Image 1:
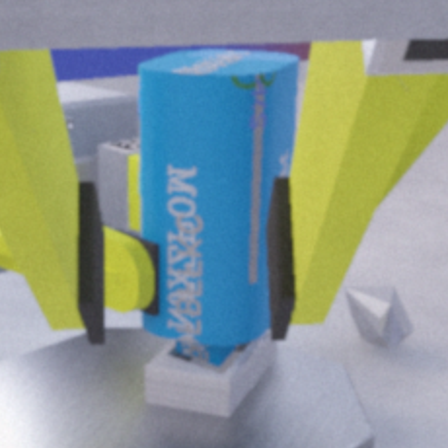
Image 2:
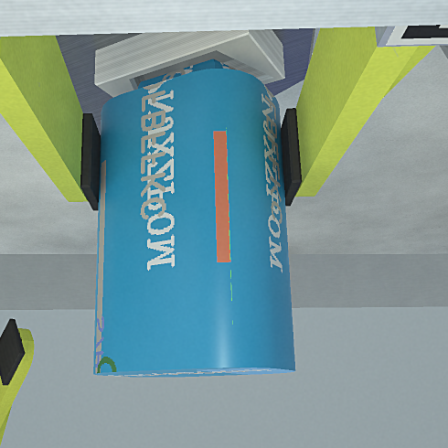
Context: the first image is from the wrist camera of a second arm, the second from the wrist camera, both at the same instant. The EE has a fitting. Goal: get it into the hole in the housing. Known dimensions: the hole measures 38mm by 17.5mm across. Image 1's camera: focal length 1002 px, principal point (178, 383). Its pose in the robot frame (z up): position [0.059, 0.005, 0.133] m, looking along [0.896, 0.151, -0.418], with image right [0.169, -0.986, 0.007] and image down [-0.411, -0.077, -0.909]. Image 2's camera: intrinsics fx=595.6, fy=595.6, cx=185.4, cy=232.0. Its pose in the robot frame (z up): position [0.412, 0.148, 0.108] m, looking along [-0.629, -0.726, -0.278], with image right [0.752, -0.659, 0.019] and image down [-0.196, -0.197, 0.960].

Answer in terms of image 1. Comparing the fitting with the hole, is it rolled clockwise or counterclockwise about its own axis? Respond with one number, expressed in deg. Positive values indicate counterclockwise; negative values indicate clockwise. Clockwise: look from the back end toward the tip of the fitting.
0
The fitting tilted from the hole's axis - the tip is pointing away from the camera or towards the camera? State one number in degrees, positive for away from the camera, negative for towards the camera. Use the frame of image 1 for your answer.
0
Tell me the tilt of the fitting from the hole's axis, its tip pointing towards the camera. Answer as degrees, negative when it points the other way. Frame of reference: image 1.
0
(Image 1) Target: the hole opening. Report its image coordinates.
(215, 342)
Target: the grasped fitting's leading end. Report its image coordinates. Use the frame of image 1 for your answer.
(214, 341)
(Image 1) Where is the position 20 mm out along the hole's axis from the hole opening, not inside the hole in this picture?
(216, 275)
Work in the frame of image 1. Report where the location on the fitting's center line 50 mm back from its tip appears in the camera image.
(218, 165)
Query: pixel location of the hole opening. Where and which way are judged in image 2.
(189, 82)
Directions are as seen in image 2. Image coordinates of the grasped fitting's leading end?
(189, 82)
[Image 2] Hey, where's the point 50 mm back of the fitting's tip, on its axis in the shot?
(192, 263)
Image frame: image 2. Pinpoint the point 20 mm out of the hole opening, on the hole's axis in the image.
(191, 150)
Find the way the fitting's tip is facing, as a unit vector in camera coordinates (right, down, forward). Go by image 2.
[-0.01, -0.96, 0.27]
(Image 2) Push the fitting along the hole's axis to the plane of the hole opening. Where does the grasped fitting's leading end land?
(189, 82)
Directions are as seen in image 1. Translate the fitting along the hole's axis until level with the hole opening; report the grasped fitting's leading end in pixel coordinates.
(214, 342)
